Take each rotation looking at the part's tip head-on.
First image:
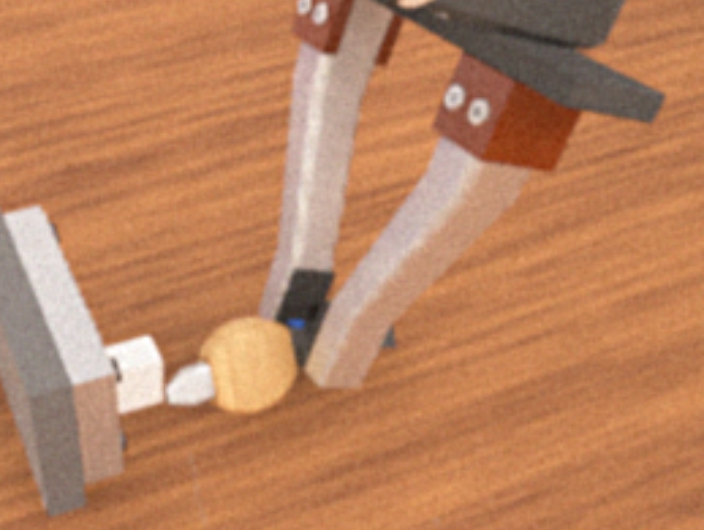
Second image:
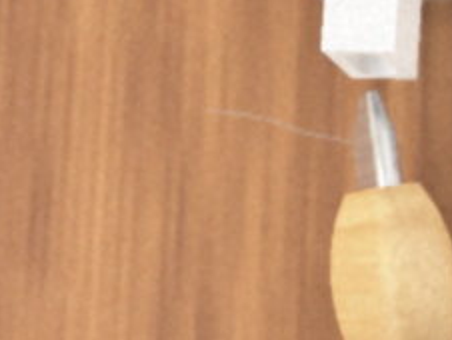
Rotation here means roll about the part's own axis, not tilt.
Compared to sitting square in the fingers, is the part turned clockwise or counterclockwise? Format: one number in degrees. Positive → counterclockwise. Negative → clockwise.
22
